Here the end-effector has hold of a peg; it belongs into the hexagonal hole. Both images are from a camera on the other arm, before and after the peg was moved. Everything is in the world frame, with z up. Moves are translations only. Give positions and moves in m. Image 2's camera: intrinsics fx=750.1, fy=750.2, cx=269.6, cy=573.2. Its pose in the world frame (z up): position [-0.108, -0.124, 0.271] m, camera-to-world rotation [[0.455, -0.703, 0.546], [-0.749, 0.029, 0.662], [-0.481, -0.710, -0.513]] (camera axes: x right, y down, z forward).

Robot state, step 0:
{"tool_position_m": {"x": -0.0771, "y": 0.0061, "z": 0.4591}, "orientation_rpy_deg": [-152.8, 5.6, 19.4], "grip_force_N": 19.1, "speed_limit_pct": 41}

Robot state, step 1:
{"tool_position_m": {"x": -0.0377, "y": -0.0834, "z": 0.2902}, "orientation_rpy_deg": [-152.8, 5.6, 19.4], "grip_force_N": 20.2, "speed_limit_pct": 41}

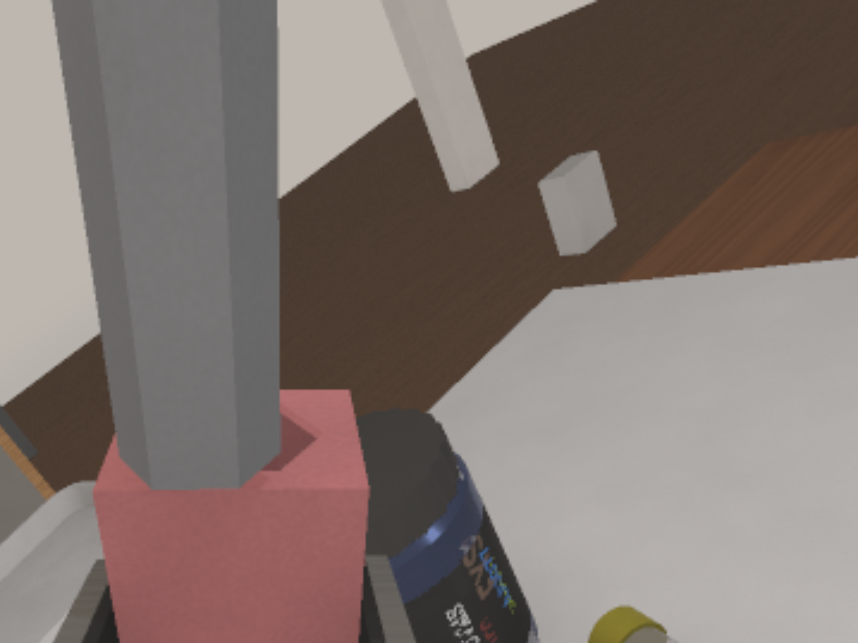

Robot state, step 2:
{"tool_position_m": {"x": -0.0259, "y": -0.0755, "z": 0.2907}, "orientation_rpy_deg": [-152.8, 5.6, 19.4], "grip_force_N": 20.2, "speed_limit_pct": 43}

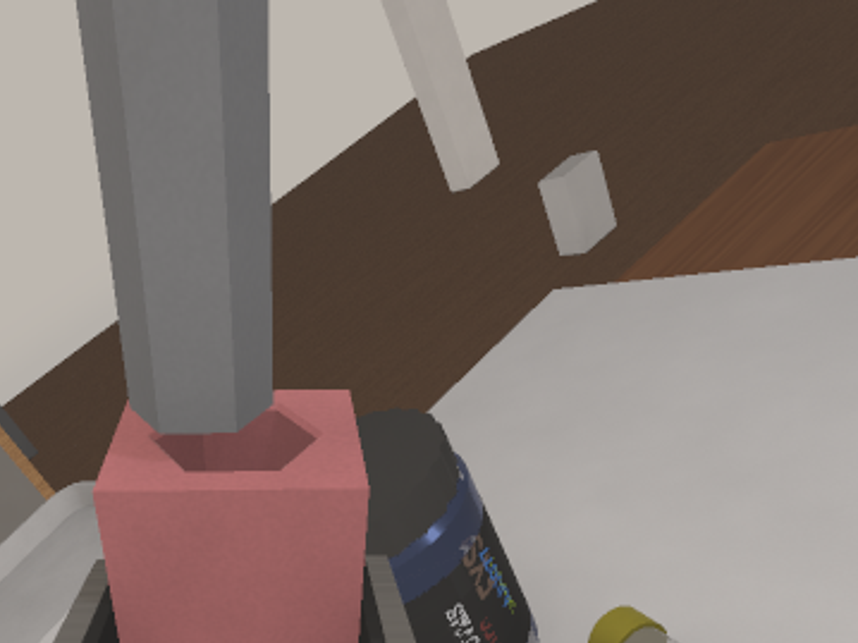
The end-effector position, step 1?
{"x": -0.0377, "y": -0.0834, "z": 0.2902}
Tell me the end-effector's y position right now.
-0.0755
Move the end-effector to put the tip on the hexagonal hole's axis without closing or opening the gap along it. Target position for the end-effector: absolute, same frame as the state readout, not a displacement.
{"x": -0.0243, "y": -0.0792, "z": 0.2886}
